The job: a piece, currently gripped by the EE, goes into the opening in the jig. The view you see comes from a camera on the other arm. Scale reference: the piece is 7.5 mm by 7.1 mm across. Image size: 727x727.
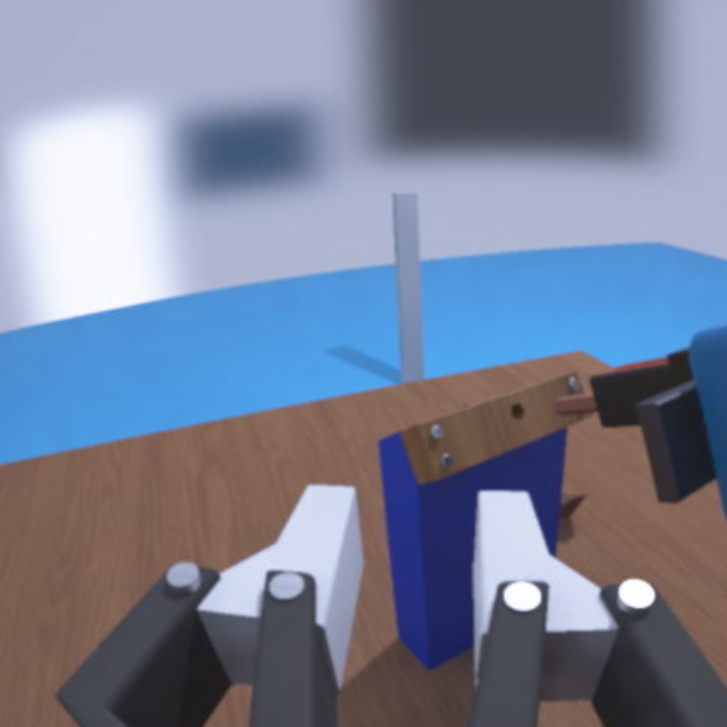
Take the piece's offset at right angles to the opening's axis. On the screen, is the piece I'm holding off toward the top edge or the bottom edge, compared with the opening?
bottom

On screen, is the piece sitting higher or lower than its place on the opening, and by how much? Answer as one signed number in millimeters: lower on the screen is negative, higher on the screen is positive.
-4 mm

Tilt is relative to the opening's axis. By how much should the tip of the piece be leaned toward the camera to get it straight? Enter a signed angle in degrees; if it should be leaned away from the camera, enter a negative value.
6°

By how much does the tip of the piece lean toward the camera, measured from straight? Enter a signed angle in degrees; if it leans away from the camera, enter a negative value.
-6°

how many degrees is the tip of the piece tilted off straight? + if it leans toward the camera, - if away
-6°

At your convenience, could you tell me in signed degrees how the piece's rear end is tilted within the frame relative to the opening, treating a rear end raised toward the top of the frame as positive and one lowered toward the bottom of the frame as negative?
-7°

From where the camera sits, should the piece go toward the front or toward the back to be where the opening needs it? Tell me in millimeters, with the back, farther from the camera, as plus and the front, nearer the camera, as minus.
-10 mm

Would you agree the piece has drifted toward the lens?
No

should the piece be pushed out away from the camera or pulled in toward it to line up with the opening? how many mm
pulled in toward the camera, 10 mm
